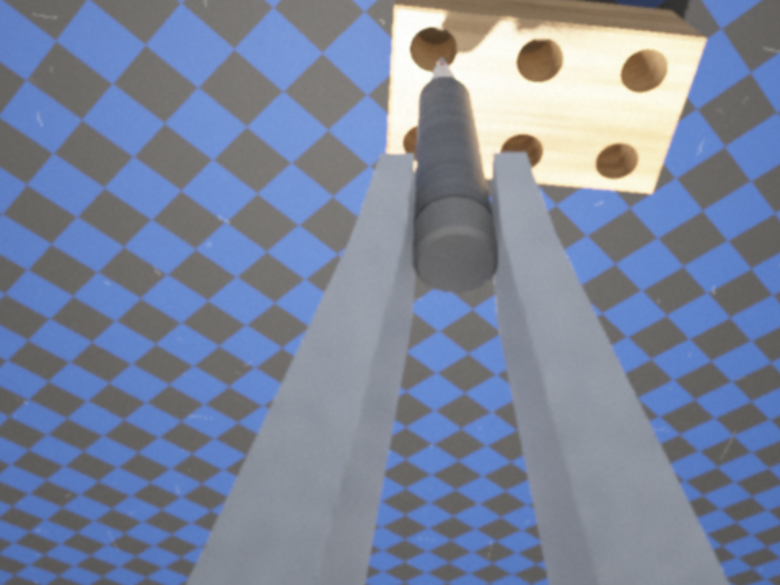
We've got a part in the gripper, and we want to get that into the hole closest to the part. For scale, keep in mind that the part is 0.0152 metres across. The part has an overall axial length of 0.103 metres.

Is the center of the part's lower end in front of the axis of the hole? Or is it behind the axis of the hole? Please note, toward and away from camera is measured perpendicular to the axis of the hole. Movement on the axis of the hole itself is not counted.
Behind
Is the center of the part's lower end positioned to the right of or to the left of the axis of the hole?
Right
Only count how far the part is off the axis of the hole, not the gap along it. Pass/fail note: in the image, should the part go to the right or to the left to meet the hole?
To the left
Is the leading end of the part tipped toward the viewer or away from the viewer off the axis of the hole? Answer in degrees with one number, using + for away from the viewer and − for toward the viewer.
1
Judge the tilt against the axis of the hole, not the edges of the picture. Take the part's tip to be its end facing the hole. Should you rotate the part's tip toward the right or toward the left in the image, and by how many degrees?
Toward the right, 2°
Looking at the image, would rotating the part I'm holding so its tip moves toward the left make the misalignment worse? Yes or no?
Yes
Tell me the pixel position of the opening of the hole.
[433, 50]
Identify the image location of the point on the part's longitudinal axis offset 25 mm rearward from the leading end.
[443, 88]
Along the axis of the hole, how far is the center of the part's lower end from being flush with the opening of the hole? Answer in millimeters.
3 mm
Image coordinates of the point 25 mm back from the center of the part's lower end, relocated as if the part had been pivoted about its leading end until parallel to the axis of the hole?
[440, 89]
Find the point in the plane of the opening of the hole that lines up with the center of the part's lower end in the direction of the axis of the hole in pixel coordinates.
[441, 56]
